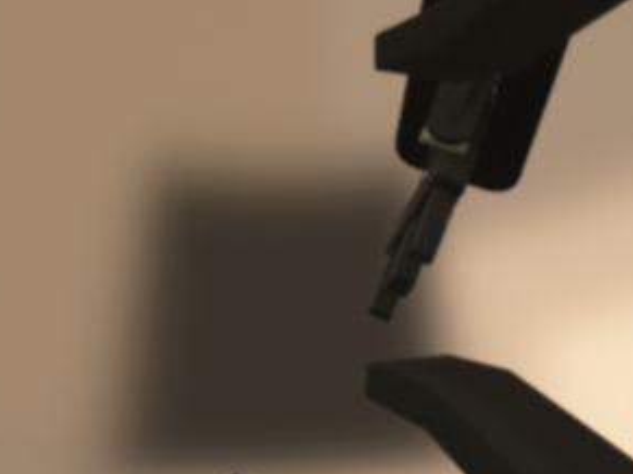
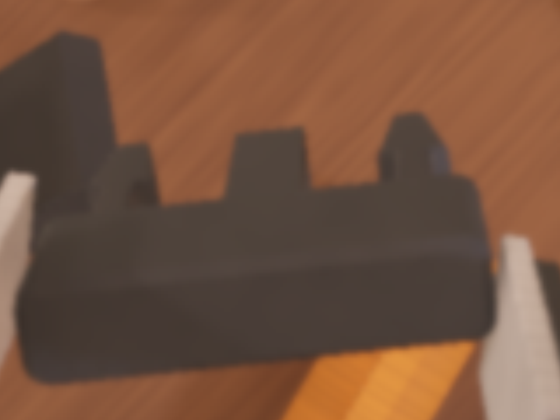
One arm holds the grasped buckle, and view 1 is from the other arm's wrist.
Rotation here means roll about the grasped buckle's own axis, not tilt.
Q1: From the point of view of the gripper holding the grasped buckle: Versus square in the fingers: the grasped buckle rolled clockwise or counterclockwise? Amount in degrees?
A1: 14° counterclockwise
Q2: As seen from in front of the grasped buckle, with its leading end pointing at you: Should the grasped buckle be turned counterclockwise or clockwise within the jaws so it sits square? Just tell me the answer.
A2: Counterclockwise
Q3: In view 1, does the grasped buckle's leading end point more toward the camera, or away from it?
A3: Toward
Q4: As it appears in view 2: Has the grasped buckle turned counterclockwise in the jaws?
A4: Yes
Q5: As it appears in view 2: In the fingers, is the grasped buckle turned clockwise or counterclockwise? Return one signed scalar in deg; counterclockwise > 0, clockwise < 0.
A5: 14
